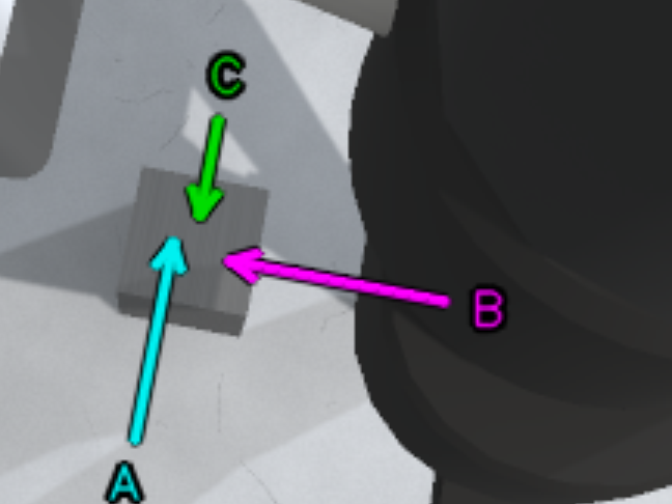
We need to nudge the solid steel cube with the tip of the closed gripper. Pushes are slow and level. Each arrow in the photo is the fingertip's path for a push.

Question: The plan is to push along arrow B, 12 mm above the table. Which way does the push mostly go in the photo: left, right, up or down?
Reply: left

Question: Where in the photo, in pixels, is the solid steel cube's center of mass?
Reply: (192, 254)

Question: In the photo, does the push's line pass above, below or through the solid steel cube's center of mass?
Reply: Through it

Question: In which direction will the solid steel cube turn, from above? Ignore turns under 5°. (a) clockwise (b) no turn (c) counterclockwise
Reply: b
